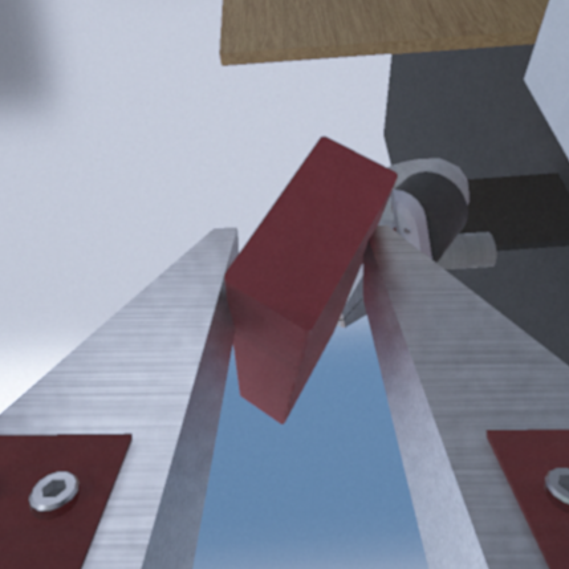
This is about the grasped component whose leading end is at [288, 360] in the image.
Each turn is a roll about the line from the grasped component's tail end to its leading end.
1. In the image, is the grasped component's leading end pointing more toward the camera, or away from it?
away
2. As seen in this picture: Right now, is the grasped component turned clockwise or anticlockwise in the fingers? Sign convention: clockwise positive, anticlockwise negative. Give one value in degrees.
+32
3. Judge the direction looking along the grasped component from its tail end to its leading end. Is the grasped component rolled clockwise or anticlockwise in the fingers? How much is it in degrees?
clockwise, 32°
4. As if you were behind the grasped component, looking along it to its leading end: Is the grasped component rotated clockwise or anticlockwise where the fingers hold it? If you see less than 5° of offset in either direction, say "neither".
clockwise
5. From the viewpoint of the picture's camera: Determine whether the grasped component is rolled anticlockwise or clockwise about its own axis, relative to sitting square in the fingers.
clockwise
